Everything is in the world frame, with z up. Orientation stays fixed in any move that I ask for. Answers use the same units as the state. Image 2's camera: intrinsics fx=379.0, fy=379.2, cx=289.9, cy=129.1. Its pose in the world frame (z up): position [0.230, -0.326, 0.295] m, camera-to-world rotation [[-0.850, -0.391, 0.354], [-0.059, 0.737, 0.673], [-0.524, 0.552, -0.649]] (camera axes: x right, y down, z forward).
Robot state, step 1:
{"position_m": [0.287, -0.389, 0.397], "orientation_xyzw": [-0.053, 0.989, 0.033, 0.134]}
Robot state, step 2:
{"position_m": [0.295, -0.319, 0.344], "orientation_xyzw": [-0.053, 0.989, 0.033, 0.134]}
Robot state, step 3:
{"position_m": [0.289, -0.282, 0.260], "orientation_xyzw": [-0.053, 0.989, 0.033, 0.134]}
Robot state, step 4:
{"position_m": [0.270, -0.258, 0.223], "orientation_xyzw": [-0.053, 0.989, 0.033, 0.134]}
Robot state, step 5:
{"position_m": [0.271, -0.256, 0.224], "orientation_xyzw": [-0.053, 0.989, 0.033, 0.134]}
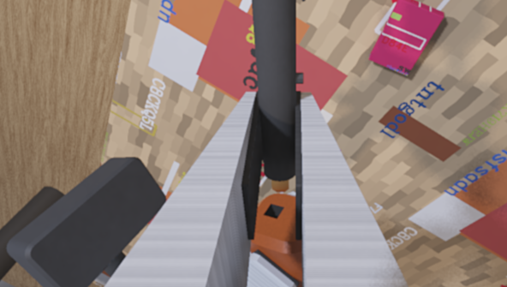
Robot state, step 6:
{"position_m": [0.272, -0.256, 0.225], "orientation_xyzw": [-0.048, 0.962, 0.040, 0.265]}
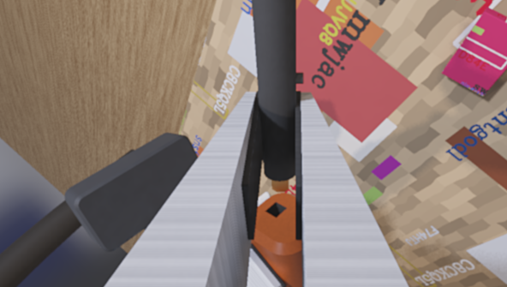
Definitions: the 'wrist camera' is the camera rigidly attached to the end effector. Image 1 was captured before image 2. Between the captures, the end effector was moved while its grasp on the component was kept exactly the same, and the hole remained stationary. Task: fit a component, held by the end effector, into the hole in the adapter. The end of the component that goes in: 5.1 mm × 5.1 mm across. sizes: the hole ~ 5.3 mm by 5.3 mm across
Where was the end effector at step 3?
[0.289, -0.282, 0.260]
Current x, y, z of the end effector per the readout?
[0.272, -0.256, 0.225]
